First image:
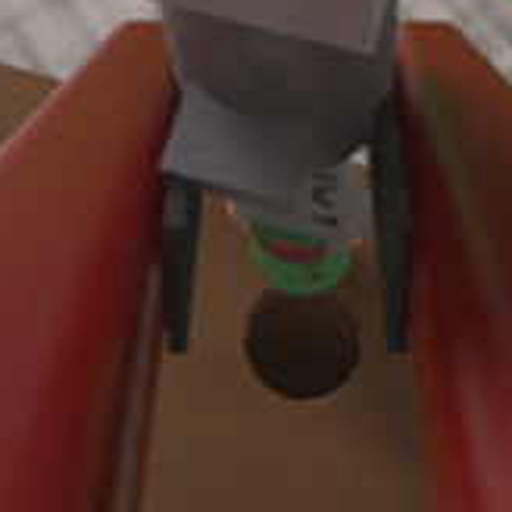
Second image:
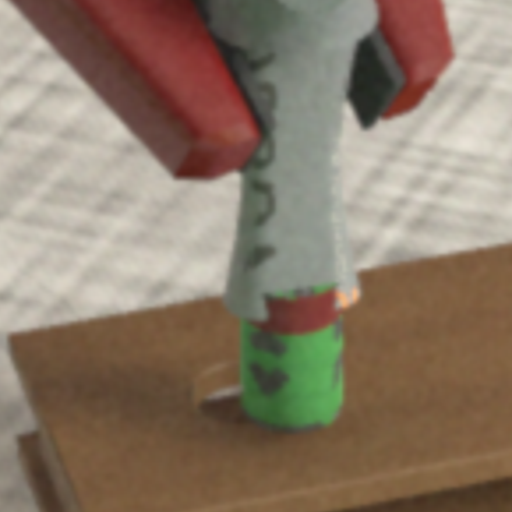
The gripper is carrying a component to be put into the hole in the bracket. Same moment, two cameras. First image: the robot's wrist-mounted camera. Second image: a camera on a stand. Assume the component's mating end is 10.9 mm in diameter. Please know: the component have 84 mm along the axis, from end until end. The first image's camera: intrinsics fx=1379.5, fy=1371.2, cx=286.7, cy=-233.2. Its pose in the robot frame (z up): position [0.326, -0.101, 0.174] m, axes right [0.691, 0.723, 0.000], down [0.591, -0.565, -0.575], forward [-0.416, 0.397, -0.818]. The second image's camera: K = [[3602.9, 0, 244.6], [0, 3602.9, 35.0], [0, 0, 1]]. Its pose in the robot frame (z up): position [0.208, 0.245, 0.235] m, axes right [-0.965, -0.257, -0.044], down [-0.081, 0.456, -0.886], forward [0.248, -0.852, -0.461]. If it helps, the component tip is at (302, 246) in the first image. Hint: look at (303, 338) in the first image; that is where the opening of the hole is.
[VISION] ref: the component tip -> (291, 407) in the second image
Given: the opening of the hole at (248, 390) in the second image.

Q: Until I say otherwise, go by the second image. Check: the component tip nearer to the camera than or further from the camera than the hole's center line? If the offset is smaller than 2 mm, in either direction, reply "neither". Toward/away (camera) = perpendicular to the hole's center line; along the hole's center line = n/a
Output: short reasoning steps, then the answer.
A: The second image: leading end at (291, 407), hole at (248, 390)
The first image: leading end at (302, 246), hole at (303, 338)
Let g be the gap along the axis, d the offset away from the second image's camera, and s the offset to the right in the second image
s ≈ 4.6 mm
In the second image it looks -2.0 mm out along the axis: 0.84 g + 0.55 d = -2.0
In the first image it looks 9.4 mm out along the axis: 0.22 g - 0.87 d + 0.45 s = 9.4
Solving: g = 2.7 mm, d = -7.7 mm
Answer: nearer
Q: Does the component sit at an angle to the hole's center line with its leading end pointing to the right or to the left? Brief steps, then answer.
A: Leading end at (291, 407)
30 mm back along its center line: (291, 164)
If it were straight, that would be at (280, 165)
The difference has a component of 10.7 px to the right
At about 9.6 px/mm, that's 10.7 / 9.6 = 1.1 mm
Its tail end leans asin(1.1 / 30) = 2° that way, so its leading end points to the left
Answer: left
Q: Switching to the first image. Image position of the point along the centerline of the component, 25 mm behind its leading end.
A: (295, 167)
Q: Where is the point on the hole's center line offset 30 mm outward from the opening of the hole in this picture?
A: (307, 260)
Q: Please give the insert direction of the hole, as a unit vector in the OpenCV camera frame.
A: [0.00, 0.58, 0.82]
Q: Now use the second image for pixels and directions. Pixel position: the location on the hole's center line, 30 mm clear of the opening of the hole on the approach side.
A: (236, 153)
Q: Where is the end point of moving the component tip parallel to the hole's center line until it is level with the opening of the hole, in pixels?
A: (292, 428)
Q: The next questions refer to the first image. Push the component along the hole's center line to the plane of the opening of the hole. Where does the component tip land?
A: (302, 253)
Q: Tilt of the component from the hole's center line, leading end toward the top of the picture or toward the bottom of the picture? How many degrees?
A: 1° down
